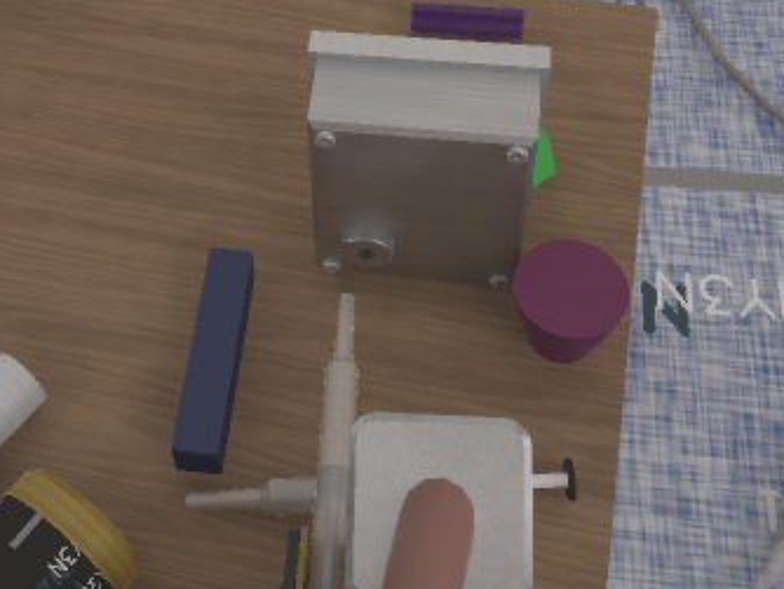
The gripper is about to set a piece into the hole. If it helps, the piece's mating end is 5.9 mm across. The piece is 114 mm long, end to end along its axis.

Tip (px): (347, 297)
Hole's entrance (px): (365, 254)
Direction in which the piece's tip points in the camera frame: [0.10, -0.75, 0.65]
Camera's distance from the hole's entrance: 41.2 cm
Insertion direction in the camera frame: [0.14, -0.76, 0.64]
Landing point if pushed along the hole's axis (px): (353, 252)
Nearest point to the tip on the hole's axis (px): (360, 298)
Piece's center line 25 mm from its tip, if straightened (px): (338, 370)
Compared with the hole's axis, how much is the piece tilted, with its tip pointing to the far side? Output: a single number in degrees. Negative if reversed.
1
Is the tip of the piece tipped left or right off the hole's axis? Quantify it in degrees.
2° left
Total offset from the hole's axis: 4.1 mm
